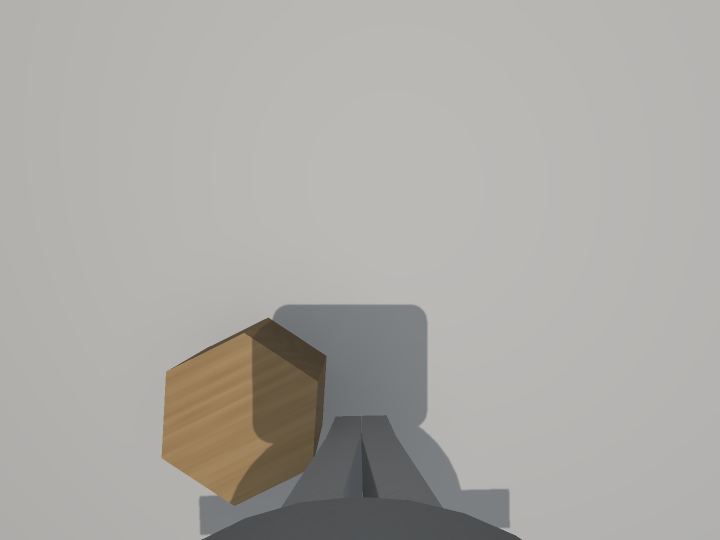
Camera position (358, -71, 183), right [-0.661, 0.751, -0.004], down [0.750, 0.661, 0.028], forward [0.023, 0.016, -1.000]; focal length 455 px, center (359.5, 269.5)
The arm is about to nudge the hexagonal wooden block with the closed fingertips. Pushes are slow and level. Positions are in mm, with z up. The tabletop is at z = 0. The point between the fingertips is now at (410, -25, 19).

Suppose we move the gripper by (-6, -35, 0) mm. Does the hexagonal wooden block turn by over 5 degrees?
Yes.

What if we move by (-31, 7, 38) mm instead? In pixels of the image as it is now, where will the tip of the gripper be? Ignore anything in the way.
(453, 439)

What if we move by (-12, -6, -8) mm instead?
(371, 405)

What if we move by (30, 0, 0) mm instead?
(308, 507)
